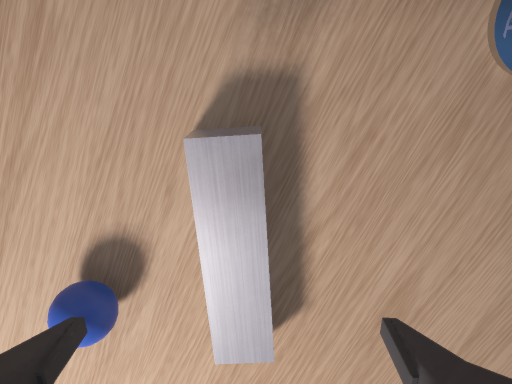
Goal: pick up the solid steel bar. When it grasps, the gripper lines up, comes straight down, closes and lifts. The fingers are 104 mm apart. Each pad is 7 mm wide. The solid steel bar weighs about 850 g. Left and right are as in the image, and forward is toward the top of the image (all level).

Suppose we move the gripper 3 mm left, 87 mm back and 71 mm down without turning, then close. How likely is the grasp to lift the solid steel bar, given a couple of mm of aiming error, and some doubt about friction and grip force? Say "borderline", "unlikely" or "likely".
unlikely

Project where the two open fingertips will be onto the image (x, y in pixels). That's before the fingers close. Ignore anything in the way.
(160, 352) and (321, 353)
